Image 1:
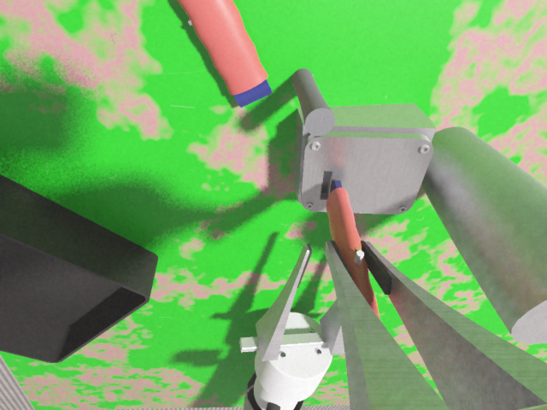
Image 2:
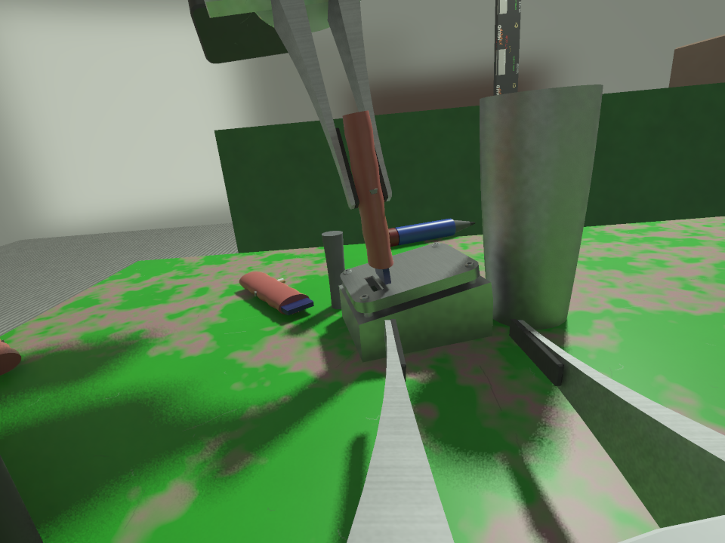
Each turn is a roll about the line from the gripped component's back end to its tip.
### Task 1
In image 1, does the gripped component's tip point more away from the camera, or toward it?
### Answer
Away
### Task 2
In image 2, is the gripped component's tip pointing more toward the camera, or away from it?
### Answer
Away
